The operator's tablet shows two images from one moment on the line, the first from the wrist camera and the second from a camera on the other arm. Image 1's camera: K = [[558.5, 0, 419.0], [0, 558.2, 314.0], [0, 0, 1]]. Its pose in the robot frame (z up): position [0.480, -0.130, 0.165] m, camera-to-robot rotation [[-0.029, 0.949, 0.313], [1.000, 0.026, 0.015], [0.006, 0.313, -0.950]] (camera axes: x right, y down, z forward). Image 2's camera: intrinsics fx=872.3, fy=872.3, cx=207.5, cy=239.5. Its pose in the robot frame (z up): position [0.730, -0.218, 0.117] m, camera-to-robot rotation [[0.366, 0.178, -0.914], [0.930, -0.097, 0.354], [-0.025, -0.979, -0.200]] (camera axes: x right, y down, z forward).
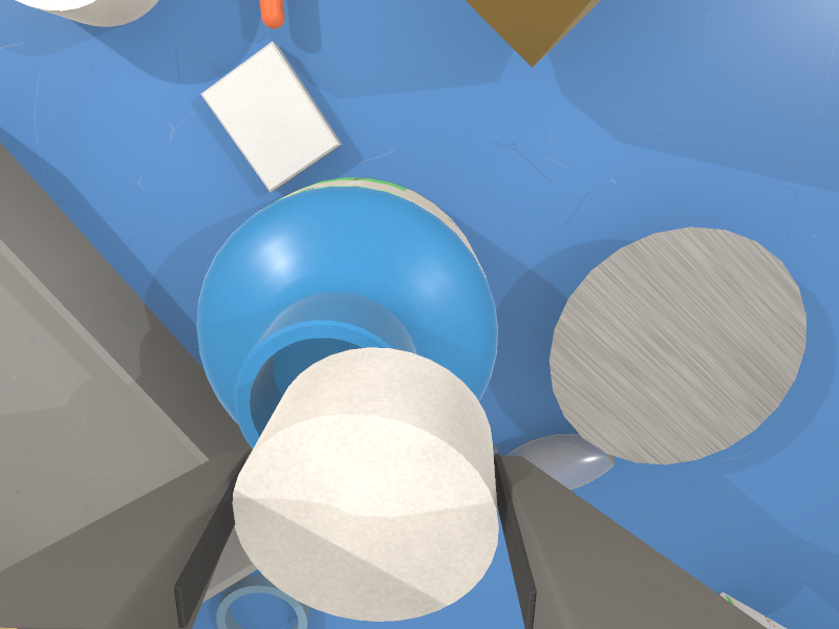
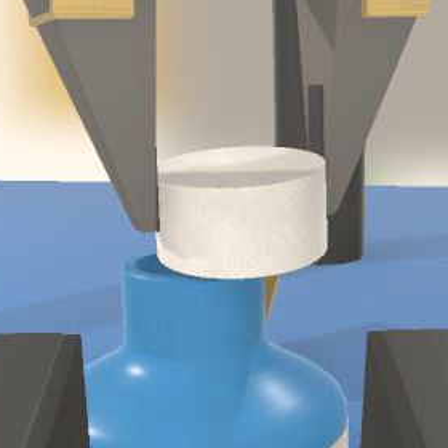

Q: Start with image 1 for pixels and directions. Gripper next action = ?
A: Swing the held object's tail end 3° to the right and 6° nearer to the camera, pivoting on its leading end. Move the held object 11.9 mm to the left and 3.5 mm nearer to the camera. Then push it straight on.

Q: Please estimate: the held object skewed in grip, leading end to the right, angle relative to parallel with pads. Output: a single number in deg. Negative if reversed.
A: 5
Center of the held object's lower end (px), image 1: (382, 444)
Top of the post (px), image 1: (326, 408)
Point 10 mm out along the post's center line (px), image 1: (317, 435)
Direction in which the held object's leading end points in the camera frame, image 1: [0.07, -0.40, 0.92]
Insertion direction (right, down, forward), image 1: [-0.01, -0.31, 0.95]
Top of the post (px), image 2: (192, 262)
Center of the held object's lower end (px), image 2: (242, 249)
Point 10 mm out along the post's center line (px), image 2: (191, 222)
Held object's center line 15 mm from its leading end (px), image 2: (239, 190)
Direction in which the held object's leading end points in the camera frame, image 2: [0.06, 0.95, 0.31]
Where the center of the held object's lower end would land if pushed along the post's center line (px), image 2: (242, 262)
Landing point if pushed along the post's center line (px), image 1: (383, 435)
